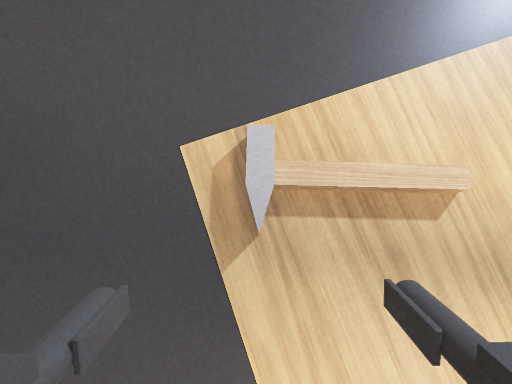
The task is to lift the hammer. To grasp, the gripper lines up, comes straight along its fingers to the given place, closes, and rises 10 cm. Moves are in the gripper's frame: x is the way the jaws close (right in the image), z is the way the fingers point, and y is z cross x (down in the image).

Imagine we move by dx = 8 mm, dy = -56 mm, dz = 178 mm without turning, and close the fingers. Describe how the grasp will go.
It's held firmly, and lifts cleanly.

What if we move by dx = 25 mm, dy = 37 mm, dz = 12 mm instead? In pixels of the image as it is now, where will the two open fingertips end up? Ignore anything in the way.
[204, 368] and [429, 363]

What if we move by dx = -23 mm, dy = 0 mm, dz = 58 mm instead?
[124, 252] and [301, 248]

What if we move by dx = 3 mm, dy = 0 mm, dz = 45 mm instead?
[165, 259] and [355, 255]

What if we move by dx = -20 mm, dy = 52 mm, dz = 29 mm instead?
[116, 376] and [316, 371]
